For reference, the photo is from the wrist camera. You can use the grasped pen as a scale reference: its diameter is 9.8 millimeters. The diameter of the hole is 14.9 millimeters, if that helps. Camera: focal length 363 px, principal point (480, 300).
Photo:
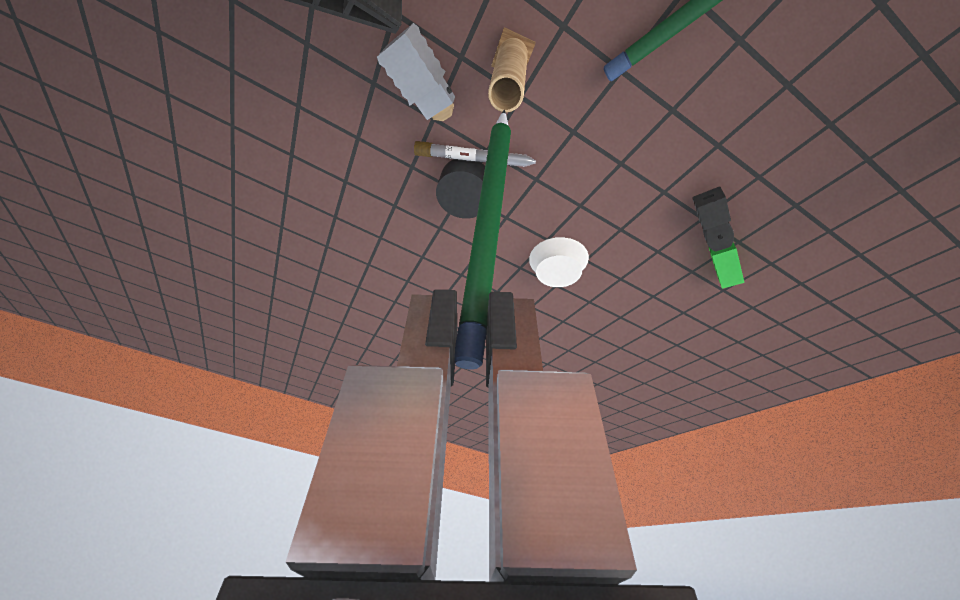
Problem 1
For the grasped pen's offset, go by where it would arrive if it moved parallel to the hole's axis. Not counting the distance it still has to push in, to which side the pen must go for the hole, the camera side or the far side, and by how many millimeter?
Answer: To the camera side, 7.8 mm.
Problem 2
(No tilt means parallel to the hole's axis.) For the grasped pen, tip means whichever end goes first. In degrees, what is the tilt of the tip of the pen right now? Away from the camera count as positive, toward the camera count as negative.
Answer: -9°
